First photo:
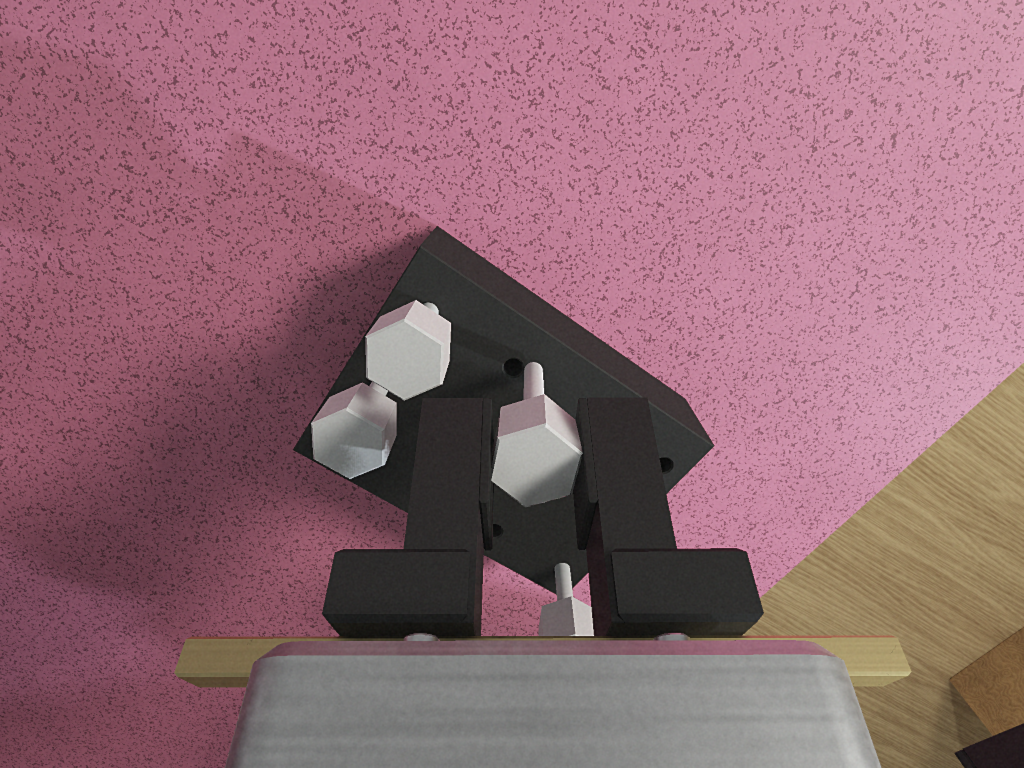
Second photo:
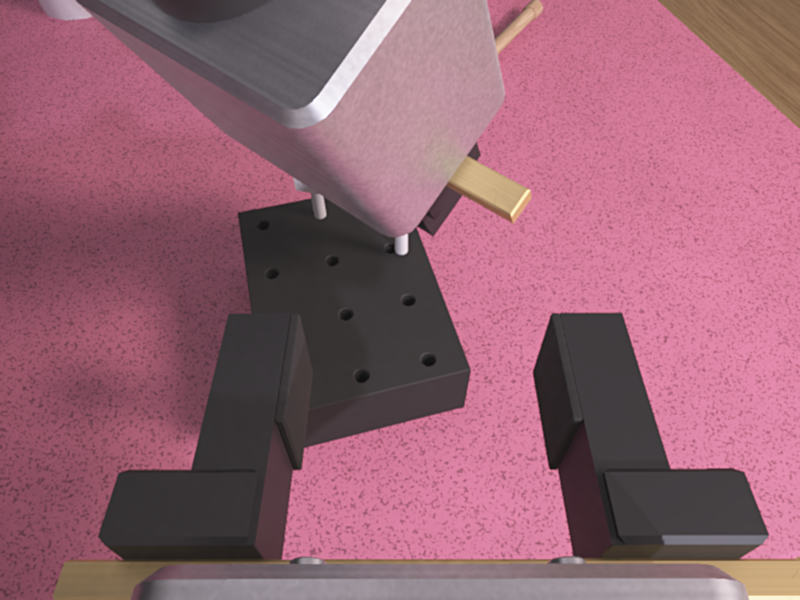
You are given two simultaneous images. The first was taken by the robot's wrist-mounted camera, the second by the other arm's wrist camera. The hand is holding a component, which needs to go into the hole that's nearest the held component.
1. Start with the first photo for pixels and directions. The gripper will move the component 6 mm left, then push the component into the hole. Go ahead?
No. Swing the component's rear end 2° to the far side, pivoting on its tip. Then make that move, and slide it straight in.
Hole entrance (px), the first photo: [513, 367]
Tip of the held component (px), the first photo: [533, 370]
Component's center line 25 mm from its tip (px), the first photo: [534, 408]
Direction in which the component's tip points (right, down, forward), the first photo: [0.03, -0.38, 0.92]
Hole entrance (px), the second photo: [390, 248]
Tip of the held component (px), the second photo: [401, 250]
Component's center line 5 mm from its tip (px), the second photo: [401, 242]
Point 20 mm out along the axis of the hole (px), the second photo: [389, 215]
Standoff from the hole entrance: 2 mm
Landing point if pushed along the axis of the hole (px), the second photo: [401, 254]
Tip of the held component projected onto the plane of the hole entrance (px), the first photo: [533, 366]
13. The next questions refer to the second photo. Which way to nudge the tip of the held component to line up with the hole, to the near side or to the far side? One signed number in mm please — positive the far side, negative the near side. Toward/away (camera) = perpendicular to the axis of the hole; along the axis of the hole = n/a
+4
